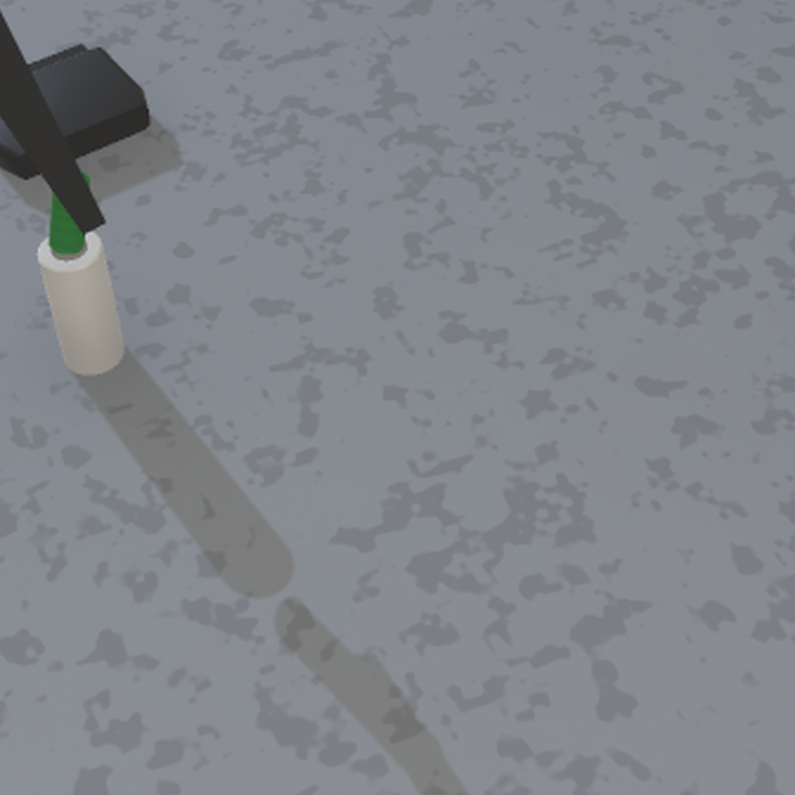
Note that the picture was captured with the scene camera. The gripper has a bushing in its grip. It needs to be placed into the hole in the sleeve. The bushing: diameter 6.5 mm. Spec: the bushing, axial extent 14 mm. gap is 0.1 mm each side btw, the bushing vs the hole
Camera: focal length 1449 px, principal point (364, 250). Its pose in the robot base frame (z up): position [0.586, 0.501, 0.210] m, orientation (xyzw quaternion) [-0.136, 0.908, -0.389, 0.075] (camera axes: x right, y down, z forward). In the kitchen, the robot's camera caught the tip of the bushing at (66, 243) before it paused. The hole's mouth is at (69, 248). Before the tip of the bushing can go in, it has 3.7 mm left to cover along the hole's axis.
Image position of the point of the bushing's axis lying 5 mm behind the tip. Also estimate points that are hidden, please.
(68, 221)
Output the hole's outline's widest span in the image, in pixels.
37
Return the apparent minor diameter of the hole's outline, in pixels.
24
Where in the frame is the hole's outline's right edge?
(87, 244)
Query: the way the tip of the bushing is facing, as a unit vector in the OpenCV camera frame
[-0.18, 0.78, 0.60]
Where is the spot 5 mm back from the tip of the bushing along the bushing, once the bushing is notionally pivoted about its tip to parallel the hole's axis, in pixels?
(61, 223)
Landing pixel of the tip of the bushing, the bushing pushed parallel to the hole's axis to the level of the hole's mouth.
(70, 258)
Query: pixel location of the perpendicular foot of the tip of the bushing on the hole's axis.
(66, 233)
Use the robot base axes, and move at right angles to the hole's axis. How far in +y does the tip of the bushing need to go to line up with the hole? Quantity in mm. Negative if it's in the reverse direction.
-2.4
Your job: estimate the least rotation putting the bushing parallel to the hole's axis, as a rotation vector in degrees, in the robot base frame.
[-10, 10, 0]
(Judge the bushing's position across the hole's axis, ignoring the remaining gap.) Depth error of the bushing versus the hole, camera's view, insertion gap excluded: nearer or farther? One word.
nearer
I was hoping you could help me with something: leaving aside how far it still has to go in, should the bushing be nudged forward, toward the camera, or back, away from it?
back
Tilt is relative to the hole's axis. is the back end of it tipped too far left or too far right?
right
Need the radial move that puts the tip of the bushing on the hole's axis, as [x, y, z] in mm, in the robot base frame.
[1.3, -2.4, 0.0]
